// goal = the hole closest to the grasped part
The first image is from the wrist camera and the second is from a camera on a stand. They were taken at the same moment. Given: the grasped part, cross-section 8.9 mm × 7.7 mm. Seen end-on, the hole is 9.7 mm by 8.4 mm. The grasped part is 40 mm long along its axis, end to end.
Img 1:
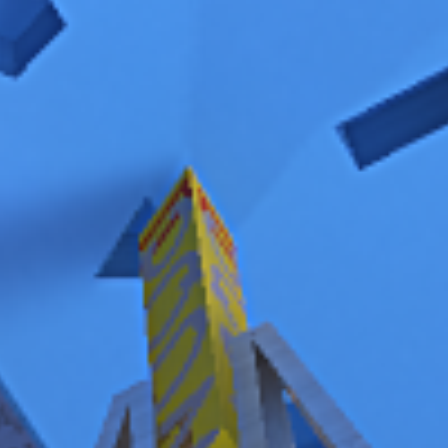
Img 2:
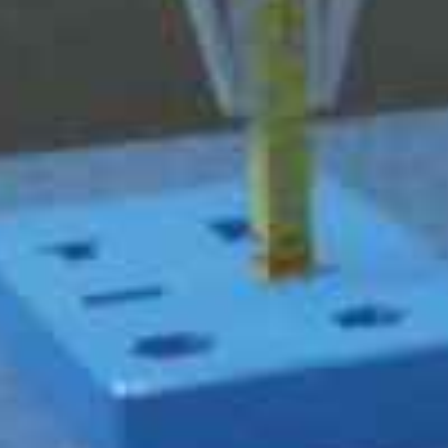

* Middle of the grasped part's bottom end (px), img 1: (186, 213)
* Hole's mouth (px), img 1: (146, 252)
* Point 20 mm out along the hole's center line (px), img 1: (164, 372)
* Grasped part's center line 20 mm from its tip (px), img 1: (202, 333)
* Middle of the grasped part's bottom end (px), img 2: (278, 275)
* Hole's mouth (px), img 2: (310, 269)
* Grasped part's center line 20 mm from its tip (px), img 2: (274, 135)
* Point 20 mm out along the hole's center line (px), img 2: (302, 131)
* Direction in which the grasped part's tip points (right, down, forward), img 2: [0.04, 0.94, 0.33]
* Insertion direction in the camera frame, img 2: [0.08, 0.94, 0.34]
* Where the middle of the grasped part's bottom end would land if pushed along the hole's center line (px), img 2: (278, 277)
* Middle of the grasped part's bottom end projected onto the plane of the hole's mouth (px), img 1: (186, 212)
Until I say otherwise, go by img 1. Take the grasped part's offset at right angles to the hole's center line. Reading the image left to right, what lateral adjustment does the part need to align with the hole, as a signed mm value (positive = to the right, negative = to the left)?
-4 mm
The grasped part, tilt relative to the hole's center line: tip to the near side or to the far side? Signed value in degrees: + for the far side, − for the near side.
-1
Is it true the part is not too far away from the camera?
Yes
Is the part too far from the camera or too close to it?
Too close to the camera, by 4 mm.
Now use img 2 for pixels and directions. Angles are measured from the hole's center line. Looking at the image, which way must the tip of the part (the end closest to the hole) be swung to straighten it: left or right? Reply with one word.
right
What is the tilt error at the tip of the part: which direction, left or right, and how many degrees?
Left, 2°
